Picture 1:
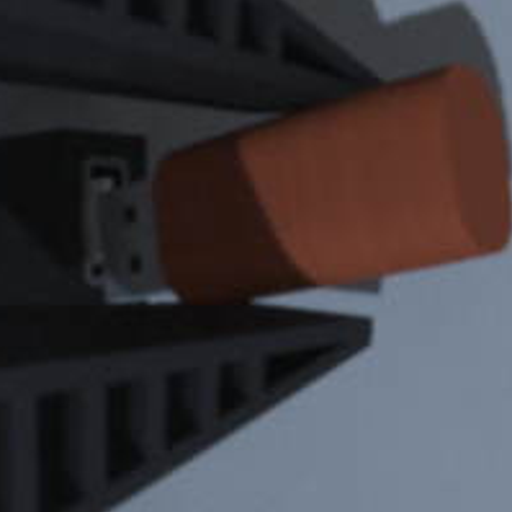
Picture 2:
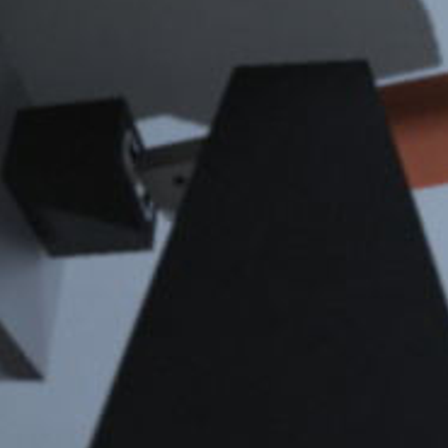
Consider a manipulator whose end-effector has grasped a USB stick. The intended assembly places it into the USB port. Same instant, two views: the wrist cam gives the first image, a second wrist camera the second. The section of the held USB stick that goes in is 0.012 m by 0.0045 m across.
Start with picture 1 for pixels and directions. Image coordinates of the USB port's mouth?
(106, 221)
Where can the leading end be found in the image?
(114, 248)
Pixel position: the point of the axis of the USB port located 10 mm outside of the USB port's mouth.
(168, 218)
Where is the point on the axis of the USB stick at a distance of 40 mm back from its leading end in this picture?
(415, 173)
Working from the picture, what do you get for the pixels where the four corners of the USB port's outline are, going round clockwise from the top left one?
(90, 165), (121, 167), (123, 275), (91, 277)
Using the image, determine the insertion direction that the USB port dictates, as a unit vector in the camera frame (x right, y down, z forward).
[-0.85, 0.01, 0.53]
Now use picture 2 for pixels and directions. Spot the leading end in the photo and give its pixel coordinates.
(151, 187)
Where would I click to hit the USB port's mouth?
(138, 175)
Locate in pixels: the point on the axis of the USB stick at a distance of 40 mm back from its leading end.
(426, 132)
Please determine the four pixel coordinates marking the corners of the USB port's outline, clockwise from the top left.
(128, 135), (152, 189), (148, 214), (124, 161)
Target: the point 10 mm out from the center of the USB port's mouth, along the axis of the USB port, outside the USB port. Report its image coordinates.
(207, 169)
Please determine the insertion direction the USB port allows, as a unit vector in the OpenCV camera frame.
[-0.99, 0.09, 0.11]
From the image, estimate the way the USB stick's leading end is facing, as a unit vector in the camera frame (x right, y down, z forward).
[-0.96, 0.19, 0.23]
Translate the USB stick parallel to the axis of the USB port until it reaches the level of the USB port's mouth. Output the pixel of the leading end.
(144, 187)
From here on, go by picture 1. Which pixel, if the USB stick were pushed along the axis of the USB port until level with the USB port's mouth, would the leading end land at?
(108, 248)
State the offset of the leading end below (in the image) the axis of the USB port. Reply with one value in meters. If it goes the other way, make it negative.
0.0030
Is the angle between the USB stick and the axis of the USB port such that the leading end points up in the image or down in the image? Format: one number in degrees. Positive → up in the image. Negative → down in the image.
-8.9
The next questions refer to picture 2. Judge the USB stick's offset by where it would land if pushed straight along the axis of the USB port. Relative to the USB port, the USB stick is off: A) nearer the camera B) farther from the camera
B
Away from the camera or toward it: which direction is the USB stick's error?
Away from the camera.
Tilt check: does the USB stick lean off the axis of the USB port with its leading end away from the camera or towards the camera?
away
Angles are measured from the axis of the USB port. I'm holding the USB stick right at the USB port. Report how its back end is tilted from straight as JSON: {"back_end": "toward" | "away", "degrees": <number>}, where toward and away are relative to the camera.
{"back_end": "toward", "degrees": 6.9}
